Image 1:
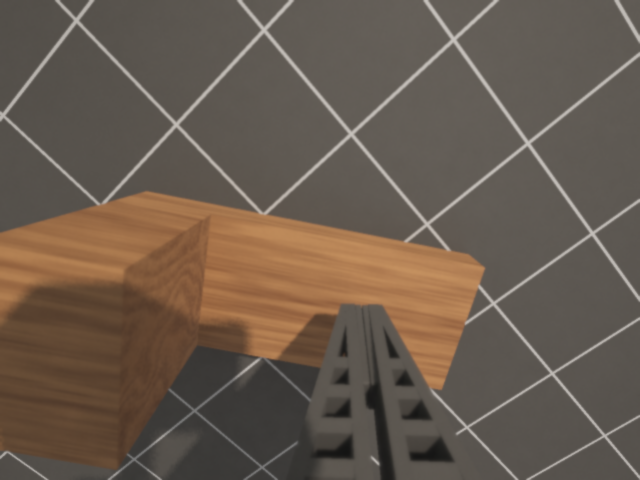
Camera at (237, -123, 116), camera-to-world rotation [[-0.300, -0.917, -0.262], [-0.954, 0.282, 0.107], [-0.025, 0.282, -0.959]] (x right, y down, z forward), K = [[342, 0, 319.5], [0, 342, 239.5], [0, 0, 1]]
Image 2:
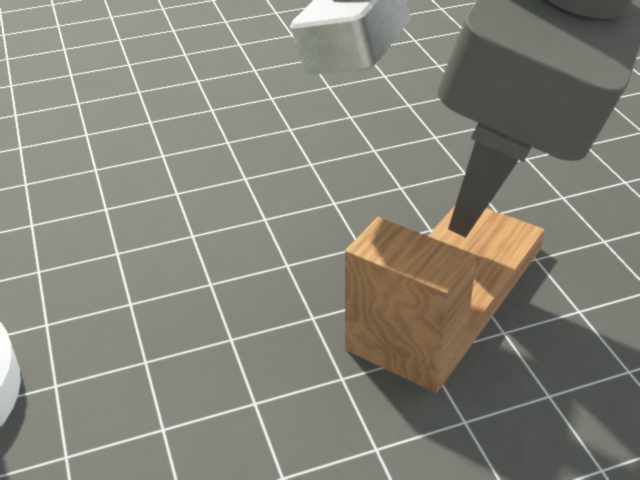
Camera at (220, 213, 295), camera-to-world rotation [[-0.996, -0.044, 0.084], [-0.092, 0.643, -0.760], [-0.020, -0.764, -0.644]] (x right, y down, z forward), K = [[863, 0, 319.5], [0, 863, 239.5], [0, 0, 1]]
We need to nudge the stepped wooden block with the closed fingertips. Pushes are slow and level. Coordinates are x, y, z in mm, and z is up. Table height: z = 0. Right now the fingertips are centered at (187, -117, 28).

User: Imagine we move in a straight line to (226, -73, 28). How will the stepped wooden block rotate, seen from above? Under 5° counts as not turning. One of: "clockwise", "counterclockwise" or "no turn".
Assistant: counterclockwise
